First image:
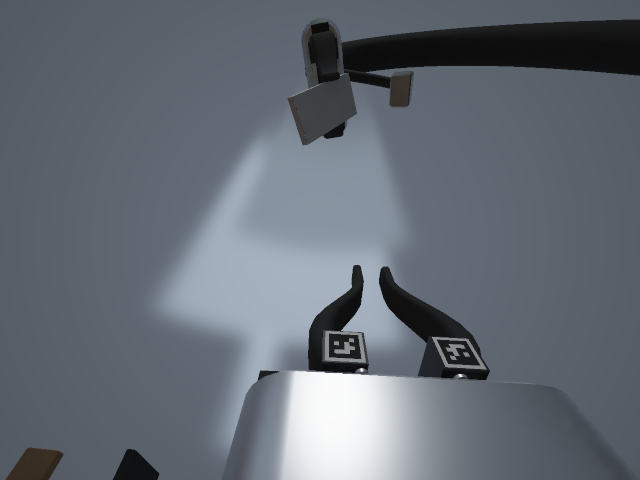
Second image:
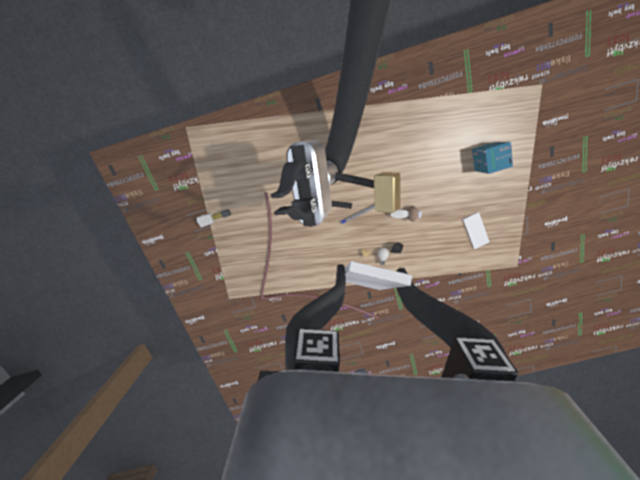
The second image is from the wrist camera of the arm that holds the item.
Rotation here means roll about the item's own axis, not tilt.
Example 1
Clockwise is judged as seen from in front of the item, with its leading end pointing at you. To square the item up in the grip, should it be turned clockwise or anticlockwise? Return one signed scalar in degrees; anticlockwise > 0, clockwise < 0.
-10

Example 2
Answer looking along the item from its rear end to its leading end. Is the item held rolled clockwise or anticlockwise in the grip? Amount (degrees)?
10 degrees clockwise

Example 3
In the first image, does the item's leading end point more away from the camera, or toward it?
Toward

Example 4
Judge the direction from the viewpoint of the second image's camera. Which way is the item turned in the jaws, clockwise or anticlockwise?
Clockwise

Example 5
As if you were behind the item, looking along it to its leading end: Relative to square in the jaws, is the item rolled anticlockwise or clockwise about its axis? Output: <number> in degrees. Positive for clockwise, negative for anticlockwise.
10
